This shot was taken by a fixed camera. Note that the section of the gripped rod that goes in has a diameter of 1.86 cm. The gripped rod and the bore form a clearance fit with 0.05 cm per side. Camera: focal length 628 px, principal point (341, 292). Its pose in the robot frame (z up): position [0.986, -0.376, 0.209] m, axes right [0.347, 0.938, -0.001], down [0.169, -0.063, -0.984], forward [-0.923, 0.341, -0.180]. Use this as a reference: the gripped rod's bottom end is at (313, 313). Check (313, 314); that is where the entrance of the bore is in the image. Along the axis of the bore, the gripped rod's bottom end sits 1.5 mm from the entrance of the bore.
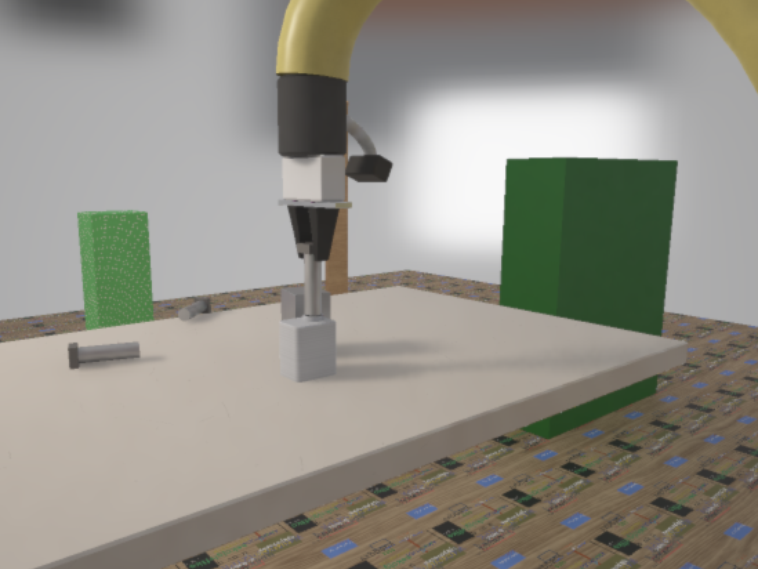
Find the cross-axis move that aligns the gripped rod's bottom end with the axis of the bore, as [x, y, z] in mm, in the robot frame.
[-0.1, 0.2, 0.0]
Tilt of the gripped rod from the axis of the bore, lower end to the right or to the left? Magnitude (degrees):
0°
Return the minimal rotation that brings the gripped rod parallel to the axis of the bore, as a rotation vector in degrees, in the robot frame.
[0, 0, 0]
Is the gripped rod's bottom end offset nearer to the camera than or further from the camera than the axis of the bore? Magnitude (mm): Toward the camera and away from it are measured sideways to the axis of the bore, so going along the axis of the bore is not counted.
Hard to tell from this view: probably between 17.0 mm nearer and 11.0 mm further. A closer look or another angle would help.
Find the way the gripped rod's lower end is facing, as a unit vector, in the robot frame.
[0.00, 0.00, -1.00]
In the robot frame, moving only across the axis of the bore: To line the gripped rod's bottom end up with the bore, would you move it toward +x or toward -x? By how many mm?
Hard to tell from this view: somewhere between 7.0 mm -x and 10.0 mm +x. I'd look again from closer, or from another side.
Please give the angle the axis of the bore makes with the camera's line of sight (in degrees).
78°
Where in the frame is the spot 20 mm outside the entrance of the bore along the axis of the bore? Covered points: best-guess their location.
(313, 296)
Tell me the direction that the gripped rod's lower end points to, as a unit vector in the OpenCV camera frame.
[0.00, 0.98, 0.18]
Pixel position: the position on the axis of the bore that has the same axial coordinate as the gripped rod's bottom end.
(313, 313)
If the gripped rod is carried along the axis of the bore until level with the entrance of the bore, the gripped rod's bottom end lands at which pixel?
(313, 314)
